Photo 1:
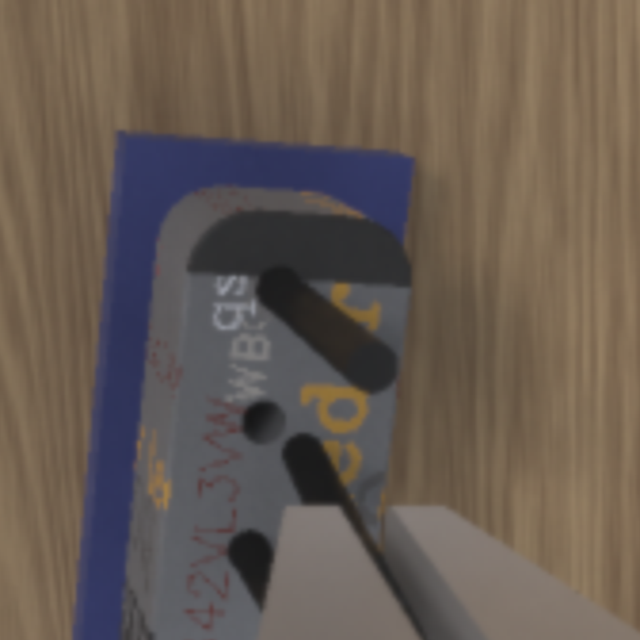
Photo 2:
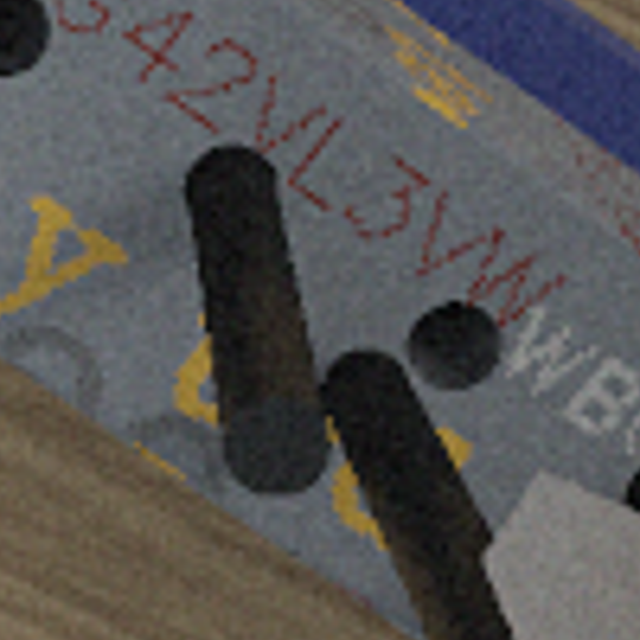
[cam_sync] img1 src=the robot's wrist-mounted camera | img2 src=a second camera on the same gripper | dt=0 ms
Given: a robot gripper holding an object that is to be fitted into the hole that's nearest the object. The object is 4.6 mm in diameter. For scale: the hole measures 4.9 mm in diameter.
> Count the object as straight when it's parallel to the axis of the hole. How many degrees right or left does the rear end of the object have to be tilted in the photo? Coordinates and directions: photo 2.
3.7° left.
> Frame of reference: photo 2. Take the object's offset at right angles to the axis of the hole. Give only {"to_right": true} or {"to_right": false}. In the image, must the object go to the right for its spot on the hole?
{"to_right": true}
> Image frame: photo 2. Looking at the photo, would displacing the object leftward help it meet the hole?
No
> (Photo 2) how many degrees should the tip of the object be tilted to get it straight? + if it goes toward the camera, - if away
+3.9°
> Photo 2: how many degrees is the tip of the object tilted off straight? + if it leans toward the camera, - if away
-3.9°
